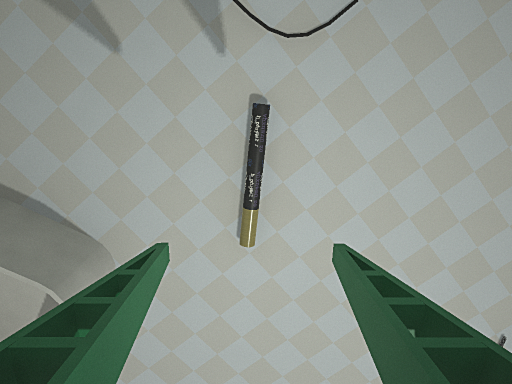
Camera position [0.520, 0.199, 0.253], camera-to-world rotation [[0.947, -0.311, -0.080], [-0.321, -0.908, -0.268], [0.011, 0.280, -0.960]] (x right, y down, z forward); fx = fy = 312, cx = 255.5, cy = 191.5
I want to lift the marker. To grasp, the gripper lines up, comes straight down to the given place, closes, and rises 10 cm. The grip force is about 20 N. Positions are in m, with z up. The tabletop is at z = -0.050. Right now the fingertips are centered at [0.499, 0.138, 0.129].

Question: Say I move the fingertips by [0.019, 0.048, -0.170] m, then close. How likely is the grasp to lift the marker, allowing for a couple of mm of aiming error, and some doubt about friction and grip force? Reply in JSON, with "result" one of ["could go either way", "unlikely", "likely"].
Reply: {"result": "could go either way"}

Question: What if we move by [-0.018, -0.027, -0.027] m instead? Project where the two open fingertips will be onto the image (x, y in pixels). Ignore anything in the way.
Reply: [170, 280] and [301, 280]

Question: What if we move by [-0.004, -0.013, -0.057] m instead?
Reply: [195, 229] and [310, 230]

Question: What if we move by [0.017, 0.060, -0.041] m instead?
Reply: [173, 103] and [314, 104]

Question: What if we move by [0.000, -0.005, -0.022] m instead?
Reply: [184, 240] and [324, 241]
